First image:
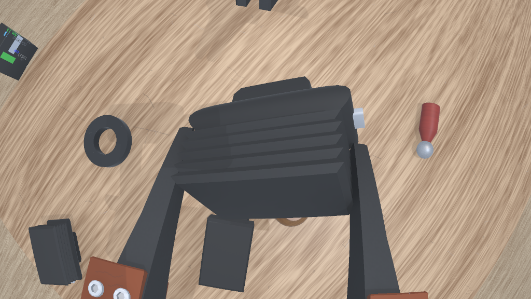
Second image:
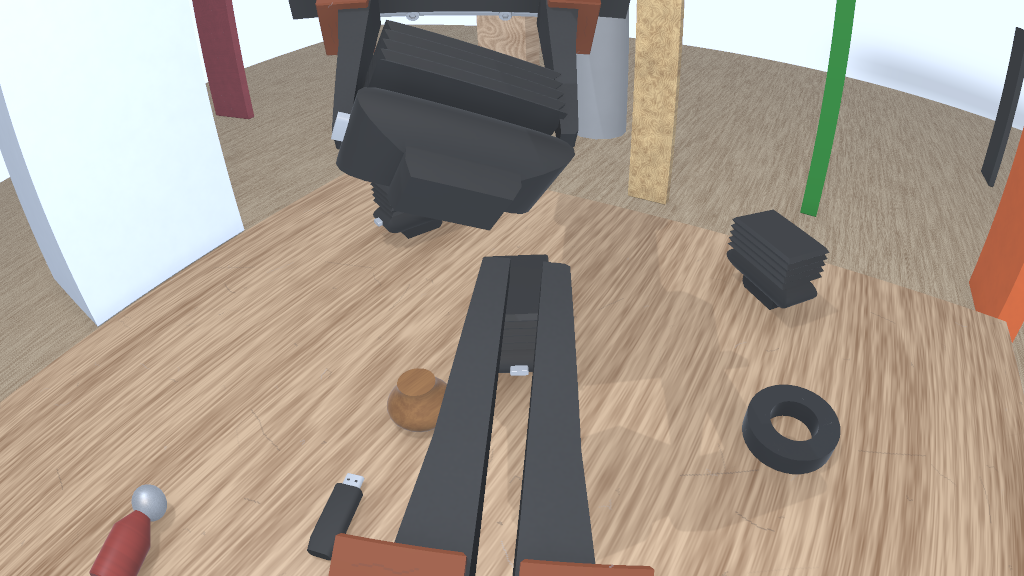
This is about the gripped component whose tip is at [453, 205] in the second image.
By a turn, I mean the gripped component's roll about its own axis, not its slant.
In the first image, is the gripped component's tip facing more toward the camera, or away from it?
Away
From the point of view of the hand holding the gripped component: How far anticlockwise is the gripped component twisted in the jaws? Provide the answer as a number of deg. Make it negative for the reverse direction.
21
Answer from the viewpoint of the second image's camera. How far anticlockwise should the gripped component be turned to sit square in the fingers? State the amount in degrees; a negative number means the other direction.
21
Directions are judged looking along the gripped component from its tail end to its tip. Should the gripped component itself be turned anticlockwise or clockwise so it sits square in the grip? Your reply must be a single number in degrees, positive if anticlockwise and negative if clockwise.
-21
